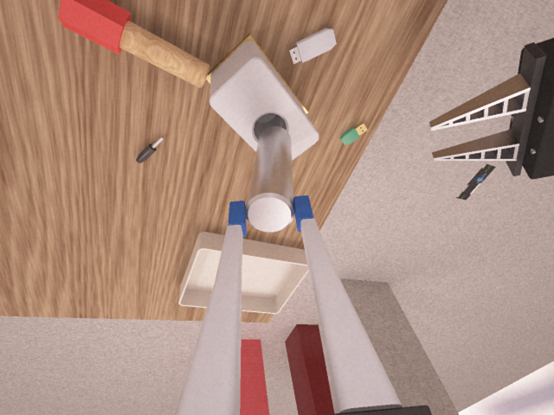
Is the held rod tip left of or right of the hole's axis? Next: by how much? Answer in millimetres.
right, 0.7 mm
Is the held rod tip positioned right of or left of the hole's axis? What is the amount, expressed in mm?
right, 0.7 mm
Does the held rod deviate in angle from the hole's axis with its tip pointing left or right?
right
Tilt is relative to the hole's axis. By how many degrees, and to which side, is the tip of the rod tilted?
9° to the right
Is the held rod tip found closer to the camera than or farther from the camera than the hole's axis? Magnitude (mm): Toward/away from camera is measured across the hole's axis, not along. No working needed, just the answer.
farther, 9.5 mm
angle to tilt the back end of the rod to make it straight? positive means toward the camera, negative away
-7°
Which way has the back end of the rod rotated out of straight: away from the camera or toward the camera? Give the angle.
Toward the camera, 7°
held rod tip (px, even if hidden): x=274, y=141
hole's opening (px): x=270, y=130
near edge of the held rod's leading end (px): x=270, y=127
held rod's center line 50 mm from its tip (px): x=273, y=166
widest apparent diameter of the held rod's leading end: 28 px
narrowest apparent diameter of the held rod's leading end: 27 px
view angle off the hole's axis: 26°
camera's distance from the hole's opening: 28.1 cm
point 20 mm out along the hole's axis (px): x=273, y=140
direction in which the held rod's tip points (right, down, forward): [0.03, -0.58, 0.81]
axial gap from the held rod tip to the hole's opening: 5.1 mm
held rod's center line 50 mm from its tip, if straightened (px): x=284, y=169
